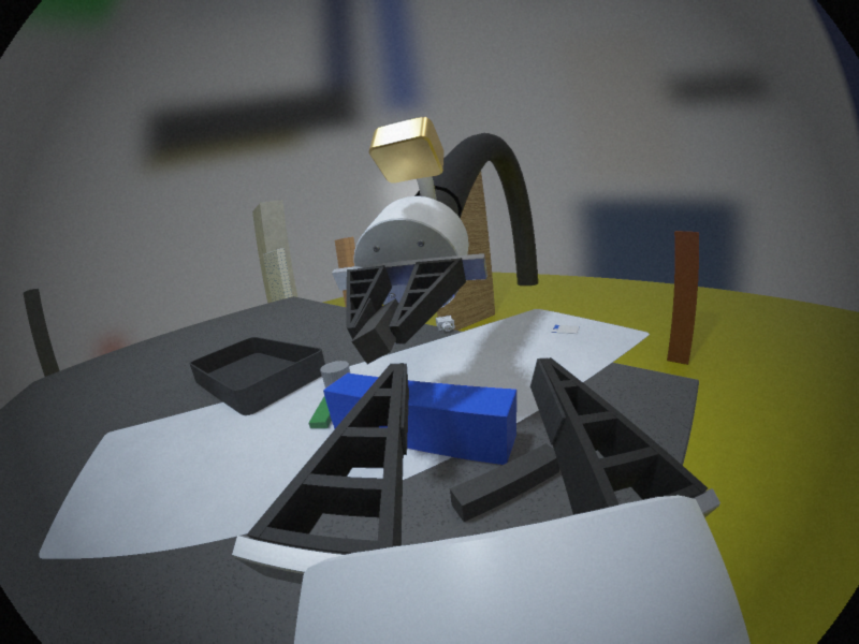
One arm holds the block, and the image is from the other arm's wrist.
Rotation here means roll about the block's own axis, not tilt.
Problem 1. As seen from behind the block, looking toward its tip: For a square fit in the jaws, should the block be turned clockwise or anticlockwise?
anticlockwise
